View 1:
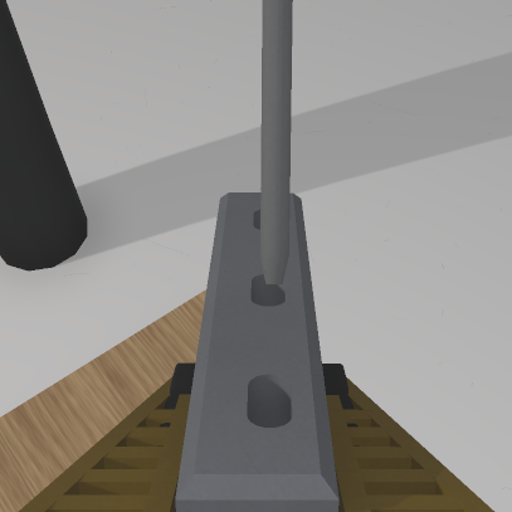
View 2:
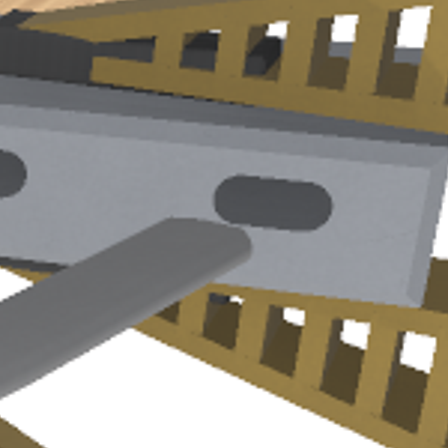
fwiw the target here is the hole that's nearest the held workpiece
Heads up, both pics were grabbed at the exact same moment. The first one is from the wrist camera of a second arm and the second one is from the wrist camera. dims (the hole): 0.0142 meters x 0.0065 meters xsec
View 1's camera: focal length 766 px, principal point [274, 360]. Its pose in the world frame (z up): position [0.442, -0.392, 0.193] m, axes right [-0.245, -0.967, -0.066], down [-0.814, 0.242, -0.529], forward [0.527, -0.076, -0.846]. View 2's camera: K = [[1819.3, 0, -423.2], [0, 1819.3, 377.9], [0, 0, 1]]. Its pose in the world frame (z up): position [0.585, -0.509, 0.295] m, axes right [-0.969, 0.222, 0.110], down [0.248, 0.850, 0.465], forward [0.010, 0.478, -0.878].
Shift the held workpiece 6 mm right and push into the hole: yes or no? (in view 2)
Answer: No. Tilt the held workpiece's back end 21 deg right, pivoting on its leading end. Then make that move, and push it straight in.

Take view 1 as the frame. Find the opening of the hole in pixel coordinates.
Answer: [269, 399]

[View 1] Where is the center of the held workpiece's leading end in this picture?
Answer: [273, 282]

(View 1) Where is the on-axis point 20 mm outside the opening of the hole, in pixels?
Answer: [270, 275]

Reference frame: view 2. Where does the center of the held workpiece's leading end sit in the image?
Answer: [219, 232]

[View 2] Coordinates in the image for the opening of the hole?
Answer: [272, 203]

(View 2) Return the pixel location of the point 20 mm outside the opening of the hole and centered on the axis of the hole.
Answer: [267, 252]

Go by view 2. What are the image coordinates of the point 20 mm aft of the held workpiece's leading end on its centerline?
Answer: [142, 273]

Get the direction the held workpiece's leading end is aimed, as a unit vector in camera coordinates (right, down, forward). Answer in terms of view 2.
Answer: [0.67, -0.28, 0.69]

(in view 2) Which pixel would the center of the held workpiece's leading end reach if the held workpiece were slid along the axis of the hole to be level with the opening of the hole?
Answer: [225, 194]

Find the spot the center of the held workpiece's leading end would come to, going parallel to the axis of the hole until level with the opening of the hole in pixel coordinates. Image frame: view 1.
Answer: [273, 379]

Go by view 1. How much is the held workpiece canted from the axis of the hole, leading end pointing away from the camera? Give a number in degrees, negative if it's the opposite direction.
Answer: -21

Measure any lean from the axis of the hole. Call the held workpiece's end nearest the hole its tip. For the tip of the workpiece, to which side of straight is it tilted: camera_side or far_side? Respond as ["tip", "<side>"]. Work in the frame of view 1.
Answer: ["tip", "camera_side"]

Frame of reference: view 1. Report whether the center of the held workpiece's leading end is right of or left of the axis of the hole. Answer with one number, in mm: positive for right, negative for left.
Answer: 0
